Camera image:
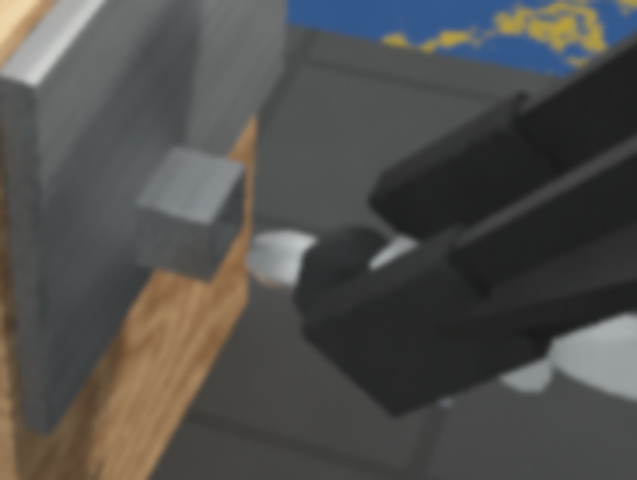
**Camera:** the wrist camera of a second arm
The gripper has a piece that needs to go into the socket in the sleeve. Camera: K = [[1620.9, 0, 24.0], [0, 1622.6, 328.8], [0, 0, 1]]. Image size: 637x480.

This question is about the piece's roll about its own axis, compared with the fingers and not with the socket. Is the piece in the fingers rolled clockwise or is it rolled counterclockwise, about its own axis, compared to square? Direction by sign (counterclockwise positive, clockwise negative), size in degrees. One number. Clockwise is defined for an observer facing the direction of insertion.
-30.2
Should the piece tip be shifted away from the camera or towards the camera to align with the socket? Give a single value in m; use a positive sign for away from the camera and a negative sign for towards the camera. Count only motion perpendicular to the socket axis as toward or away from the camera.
-0.0026
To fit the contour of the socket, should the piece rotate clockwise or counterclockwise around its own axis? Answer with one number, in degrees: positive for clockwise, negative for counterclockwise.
-24.0
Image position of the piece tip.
(253, 251)
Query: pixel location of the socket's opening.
(228, 224)
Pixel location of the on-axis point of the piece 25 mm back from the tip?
(422, 298)
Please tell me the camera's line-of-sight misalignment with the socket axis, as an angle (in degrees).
75.2
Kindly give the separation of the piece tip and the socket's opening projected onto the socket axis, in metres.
0.0041
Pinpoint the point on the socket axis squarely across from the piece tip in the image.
(255, 231)
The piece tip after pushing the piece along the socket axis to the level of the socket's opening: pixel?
(227, 244)
